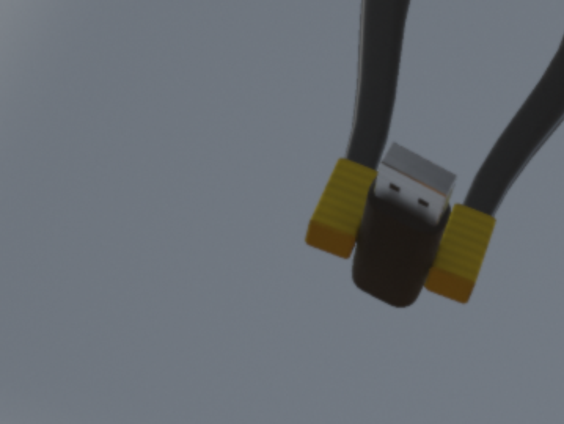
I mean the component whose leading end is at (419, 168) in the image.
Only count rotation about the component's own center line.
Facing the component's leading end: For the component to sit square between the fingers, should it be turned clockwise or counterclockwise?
Counterclockwise
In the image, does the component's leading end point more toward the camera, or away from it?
Toward
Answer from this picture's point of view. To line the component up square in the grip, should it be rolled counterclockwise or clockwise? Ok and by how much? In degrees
Counterclockwise, 7°
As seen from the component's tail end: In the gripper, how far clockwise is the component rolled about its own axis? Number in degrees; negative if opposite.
-7
